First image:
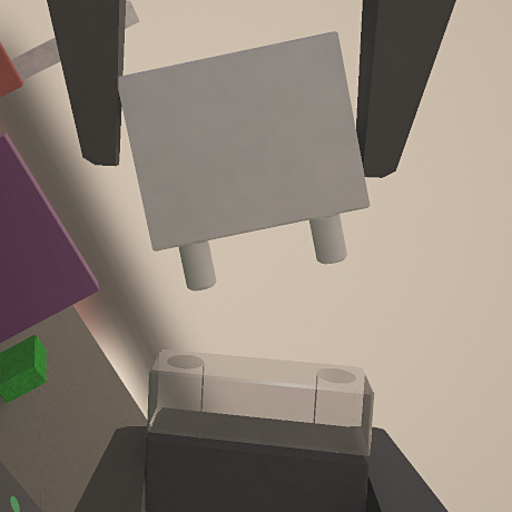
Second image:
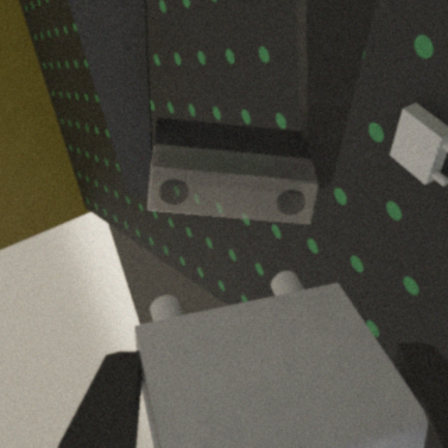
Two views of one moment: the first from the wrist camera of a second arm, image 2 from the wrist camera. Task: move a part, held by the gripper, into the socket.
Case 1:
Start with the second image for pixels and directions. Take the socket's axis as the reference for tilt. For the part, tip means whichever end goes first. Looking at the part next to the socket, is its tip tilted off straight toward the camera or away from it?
Its tip is tilted off toward the camera.

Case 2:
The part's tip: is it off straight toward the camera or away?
Toward, by 2.4°.

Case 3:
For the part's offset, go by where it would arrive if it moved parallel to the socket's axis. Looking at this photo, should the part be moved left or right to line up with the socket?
It should be moved right.

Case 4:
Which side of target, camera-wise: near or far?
Far.

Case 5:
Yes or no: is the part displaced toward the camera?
No

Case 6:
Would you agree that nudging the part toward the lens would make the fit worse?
No

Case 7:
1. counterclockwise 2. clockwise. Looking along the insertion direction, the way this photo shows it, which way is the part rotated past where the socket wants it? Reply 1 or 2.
1

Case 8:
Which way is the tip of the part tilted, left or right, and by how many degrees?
Left, 14.1 degrees

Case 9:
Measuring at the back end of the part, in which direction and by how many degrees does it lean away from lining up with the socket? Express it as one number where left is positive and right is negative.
-14.1°

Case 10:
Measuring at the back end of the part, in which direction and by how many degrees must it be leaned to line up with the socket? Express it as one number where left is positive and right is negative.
+14.1°
